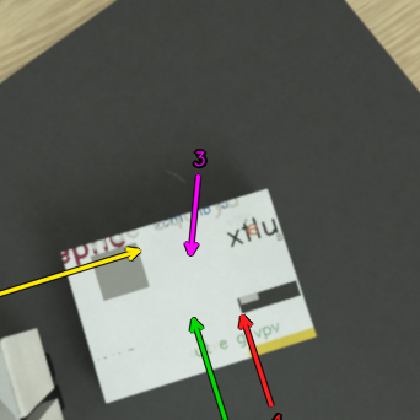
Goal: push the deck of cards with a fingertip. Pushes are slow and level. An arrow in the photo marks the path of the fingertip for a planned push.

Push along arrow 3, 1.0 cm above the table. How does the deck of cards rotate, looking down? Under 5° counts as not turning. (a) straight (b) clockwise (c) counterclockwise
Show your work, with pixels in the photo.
The push goes from [198, 175] to [190, 253].
In the photo, it goes mostly down.
The center of mass is at [186, 294].
The push's line passes through the center of mass.
Pushing down, through the center of mass, slides it with almost no turn.
Answer: a
